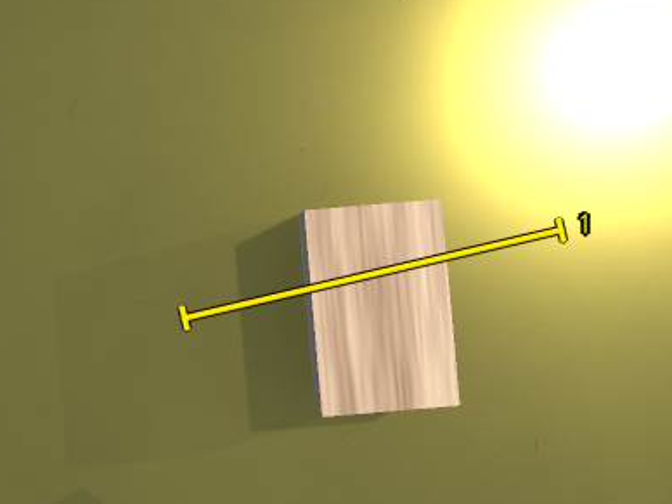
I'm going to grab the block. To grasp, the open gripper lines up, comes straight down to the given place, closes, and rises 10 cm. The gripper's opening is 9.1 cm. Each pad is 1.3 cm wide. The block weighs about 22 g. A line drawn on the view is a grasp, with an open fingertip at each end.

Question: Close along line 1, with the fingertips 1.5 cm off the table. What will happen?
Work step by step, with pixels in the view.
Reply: Open fingertips: [184, 318] and [561, 229]
Way in: clear.
The fingers overlap it by 1.2 cm from their tips.
Width at the pads: 3.1 cm
Once gripped, the pads press on it about 10° from head-on.
Weight: about 22 g
Center of mass: [373, 302], 0.7 cm horizontally from the middle of where it's gripped
The pads can hold that.
Answer: It's held firmly, and lifts cleanly.
